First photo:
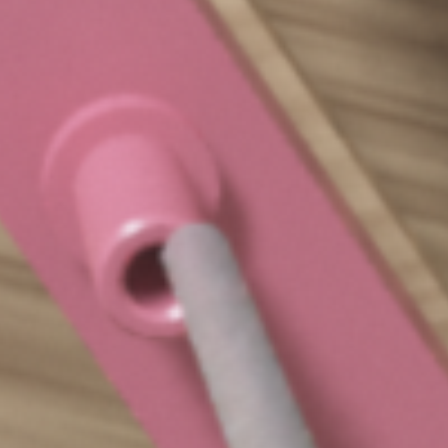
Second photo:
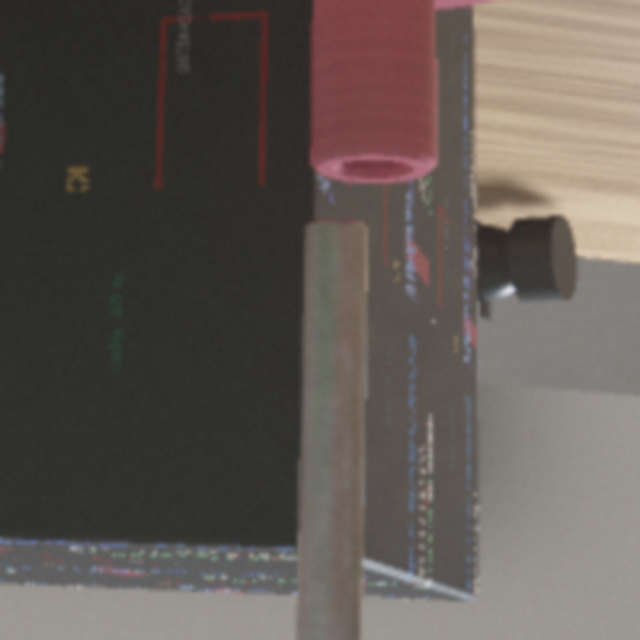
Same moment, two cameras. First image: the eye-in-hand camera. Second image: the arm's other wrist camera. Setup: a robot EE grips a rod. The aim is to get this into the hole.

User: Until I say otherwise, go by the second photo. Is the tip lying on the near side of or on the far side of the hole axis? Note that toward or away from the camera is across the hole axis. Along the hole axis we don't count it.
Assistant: far side
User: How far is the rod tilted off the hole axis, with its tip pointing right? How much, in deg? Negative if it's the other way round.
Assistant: +1
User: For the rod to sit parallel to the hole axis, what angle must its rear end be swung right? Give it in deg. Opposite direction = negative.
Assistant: +1
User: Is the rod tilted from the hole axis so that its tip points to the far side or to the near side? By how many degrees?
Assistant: near side, 1 deg
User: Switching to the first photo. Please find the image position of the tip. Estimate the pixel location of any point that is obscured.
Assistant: (196,253)
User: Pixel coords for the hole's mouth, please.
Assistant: (159,281)
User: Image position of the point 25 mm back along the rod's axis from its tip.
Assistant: (260,417)
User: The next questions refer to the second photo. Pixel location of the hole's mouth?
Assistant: (373,169)
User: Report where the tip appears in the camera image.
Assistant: (336,223)
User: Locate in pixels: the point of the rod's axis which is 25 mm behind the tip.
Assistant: (329,601)
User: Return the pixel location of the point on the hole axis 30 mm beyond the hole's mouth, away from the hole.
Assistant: (371,632)
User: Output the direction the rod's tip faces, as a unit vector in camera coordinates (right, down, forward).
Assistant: [0.05, -0.97, 0.22]
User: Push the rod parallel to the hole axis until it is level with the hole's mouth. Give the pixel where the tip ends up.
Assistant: (337,178)
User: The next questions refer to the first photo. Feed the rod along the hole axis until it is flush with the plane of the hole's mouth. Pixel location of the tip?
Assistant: (190,235)
